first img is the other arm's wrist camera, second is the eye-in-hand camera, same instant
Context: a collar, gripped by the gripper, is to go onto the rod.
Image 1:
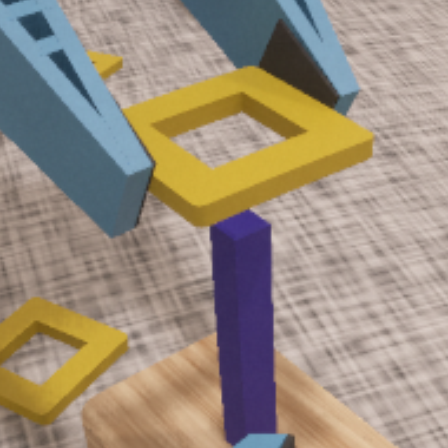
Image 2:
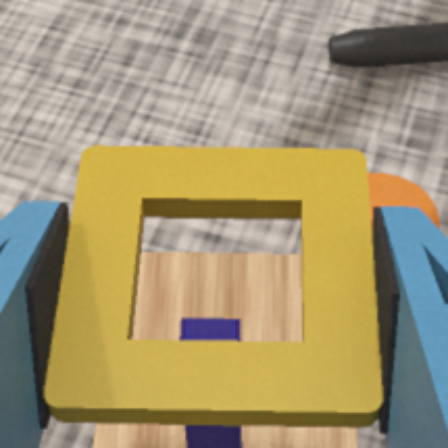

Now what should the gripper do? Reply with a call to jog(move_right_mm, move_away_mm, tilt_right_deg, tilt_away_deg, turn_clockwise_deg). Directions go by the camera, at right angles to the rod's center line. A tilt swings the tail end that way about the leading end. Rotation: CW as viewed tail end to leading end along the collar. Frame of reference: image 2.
jog(-1.7, 0.6, 0, 0, 0)
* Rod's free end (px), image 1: x=240, y=220
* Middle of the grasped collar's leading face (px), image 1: x=228, y=149
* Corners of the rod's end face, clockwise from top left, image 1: x=213, y=218, x=244, y=205, x=266, y=221, x=235, y=235
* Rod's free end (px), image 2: x=209, y=342
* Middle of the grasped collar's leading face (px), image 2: x=219, y=285
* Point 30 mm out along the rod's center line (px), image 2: x=200, y=205
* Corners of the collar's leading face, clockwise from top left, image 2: x=86, y=165, x=363, y=169, x=379, y=429, x=48, y=423
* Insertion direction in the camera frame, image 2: [0.00, 0.59, 0.81]
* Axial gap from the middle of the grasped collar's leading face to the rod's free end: 14.8 mm
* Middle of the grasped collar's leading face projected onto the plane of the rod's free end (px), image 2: x=222, y=345
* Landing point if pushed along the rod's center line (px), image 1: x=230, y=222
